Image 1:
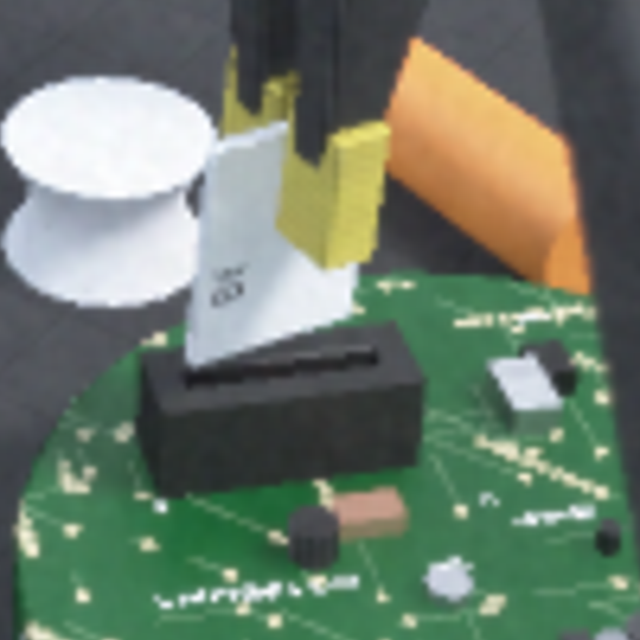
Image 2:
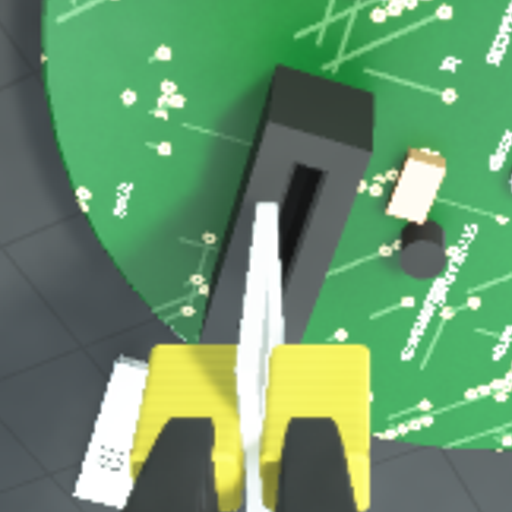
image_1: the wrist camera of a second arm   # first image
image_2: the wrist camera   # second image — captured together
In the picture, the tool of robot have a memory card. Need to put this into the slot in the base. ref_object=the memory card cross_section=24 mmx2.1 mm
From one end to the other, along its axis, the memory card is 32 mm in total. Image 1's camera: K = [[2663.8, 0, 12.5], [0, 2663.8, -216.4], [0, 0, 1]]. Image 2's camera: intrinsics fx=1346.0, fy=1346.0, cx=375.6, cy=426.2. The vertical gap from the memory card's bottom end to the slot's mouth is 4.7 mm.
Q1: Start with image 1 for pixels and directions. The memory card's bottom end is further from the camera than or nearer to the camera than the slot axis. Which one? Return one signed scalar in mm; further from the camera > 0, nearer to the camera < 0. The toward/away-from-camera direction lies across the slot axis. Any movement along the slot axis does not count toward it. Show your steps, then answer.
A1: Image 1: leading end at (268, 337), slot at (282, 366)
Image 2: leading end at (271, 289), slot at (280, 253)
Let g be the gap along the axis, d the offset away from image 1's camera, and s the offset to the right in image 1
s ≈ -2.0 mm
In image 1 it looks 3.4 mm out along the axis: 0.79 g + 0.62 d = 3.4
In image 2 it looks -0.5 mm across the axis (right is positive): -0.87 d + 0.49 s = -0.5
Solving: g = 4.7 mm, d = -0.6 mm
Answer: -0.6
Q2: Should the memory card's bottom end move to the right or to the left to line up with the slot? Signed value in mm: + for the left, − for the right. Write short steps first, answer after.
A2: Leading end at (268, 337), slot at (282, 366)
Gap along the axis ≈ 4.7 mm
Pushed straight in, it lands at (266, 367)
Its miss has a component of 15.8 px to the left
Scale that way ≈ 7.91 px/mm
Offset = 15.8 / 7.91 = 2.0 mm
Answer: -2.0
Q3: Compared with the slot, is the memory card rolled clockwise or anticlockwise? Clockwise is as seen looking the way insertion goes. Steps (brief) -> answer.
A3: Across its leading end, its midline runs from (189, 363) to (344, 312)
Matched to the slot, that would run from (176, 344) to (358, 330)
So it's rolled about 18° anticlockwise
Answer: Anticlockwise
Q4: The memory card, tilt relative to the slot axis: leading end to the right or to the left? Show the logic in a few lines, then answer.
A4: Leading end at (268, 337)
10 mm back along its center line: (276, 272)
If it were straight, that would be at (272, 272)
The difference has a component of 3.7 px to the right
At about 8.06 px/mm, that's 3.7 / 8.06 = 0.5 mm
Its back end leans asin(0.5 / 10) = 3° that way, so its leading end points to the left
Answer: Left
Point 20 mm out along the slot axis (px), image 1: (291, 236)
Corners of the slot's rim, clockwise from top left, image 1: (183, 370), (372, 346), (380, 362), (189, 386)
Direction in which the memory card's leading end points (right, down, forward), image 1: [-0.06, 0.90, 0.43]
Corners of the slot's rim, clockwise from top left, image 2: (296, 166), (322, 174), (266, 332), (242, 326)
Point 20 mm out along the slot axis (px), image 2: (268, 357)
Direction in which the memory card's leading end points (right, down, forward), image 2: [0.00, -0.64, 0.77]
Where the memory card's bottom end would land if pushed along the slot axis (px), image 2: (274, 266)
